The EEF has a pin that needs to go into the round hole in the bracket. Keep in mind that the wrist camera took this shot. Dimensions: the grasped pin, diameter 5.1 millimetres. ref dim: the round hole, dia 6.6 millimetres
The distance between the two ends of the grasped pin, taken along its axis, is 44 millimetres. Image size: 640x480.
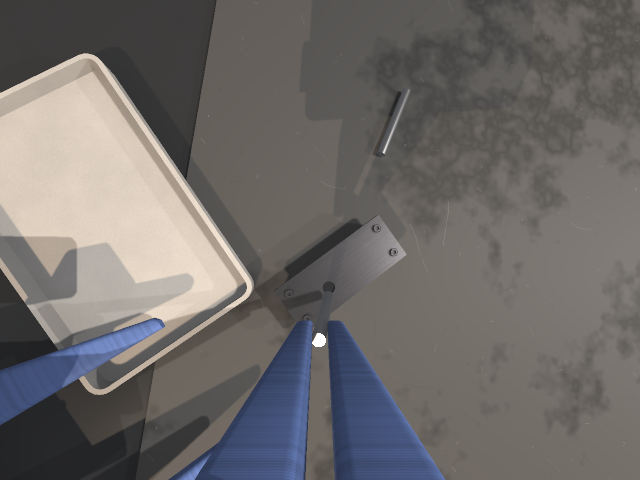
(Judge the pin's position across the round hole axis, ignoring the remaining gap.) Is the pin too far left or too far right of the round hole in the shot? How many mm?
Left, 1.3 mm
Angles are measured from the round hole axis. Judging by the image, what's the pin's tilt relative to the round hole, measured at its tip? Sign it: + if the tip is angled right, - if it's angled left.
13.7°
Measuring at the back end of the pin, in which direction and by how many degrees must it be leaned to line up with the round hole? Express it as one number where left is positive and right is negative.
-13.7°
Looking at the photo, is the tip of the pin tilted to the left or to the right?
To the right.
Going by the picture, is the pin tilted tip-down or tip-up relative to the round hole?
tip-up
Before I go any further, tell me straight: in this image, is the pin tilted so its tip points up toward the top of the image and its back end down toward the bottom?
Yes
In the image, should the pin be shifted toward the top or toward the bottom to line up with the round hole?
Toward the top
